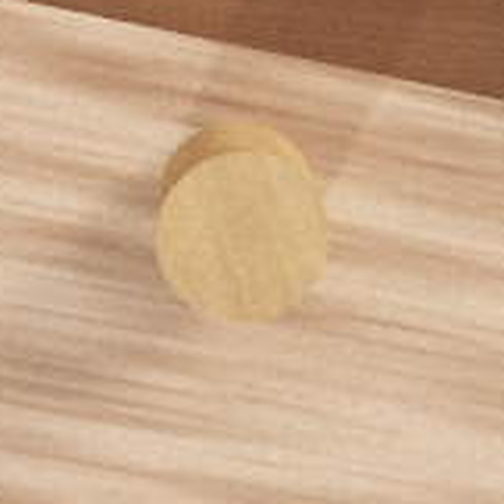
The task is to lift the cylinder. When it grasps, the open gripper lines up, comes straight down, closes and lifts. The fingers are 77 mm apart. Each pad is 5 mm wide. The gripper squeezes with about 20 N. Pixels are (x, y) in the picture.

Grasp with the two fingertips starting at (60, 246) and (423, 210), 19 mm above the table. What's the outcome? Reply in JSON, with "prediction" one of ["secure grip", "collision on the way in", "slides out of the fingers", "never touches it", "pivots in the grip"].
{"prediction": "secure grip"}
